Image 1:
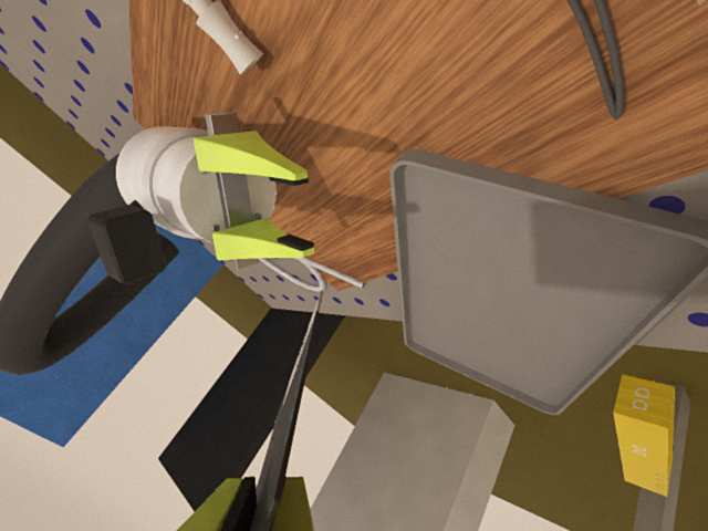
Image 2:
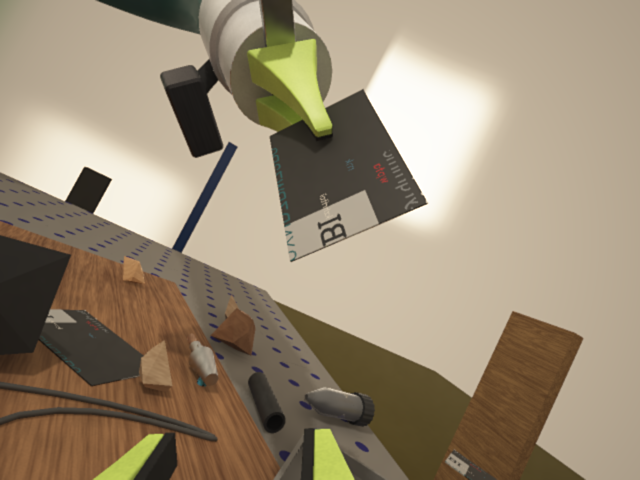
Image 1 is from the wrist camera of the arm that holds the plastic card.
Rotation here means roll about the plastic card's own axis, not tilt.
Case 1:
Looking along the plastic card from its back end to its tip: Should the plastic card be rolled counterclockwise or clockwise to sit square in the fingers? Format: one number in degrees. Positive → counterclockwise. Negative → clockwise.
21

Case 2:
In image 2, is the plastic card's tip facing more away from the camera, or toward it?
toward

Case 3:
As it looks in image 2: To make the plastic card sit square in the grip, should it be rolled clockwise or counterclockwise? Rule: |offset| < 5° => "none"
clockwise
